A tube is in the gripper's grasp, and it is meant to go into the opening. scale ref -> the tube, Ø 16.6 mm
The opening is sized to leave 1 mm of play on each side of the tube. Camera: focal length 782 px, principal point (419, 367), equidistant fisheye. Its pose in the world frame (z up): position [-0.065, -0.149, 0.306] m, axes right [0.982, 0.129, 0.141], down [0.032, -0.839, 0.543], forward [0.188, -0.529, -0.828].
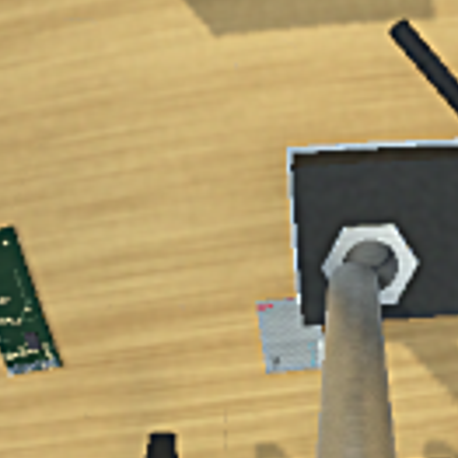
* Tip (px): (353, 285)
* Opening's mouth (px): (370, 266)
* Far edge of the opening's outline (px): (376, 292)
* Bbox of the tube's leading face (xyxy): [328, 261, 378, 309]
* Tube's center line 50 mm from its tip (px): (354, 348)
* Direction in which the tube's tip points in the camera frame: [-0.08, -0.43, 0.90]
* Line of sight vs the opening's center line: 19.0°
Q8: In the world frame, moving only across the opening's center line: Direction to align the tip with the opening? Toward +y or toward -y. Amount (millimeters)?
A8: +y, 6.6 mm
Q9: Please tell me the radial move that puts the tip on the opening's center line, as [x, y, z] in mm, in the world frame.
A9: [5.2, 6.6, -0.8]
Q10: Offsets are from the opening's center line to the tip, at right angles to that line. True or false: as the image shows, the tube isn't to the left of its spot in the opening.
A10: False
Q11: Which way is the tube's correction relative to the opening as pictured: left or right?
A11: Right
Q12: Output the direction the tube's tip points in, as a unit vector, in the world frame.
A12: [0.07, -0.12, -0.99]
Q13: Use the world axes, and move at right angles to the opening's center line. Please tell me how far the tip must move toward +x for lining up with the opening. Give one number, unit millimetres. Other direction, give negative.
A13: 5.2
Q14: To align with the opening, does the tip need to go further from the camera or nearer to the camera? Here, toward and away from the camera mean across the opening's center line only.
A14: Nearer
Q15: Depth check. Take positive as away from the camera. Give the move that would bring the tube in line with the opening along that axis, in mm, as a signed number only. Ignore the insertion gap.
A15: -4.9
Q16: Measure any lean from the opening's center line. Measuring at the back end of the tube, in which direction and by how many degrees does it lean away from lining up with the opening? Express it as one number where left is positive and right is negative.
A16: +3.2°
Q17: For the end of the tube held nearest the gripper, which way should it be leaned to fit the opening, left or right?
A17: right
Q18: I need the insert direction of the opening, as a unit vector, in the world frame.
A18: [0.02, -0.13, -0.99]
